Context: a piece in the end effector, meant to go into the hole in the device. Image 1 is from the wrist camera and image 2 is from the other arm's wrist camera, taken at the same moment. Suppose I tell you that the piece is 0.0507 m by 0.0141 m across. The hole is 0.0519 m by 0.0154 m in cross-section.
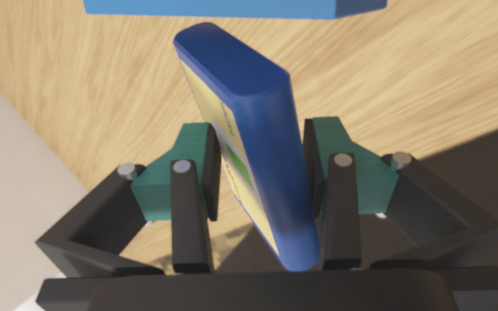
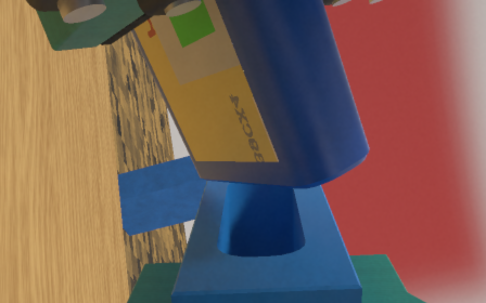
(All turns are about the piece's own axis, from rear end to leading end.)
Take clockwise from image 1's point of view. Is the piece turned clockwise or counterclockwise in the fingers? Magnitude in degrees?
27.5° counterclockwise
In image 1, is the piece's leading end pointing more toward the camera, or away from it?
toward
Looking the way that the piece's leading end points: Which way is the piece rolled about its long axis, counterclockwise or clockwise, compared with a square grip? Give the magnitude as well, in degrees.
27.5° clockwise
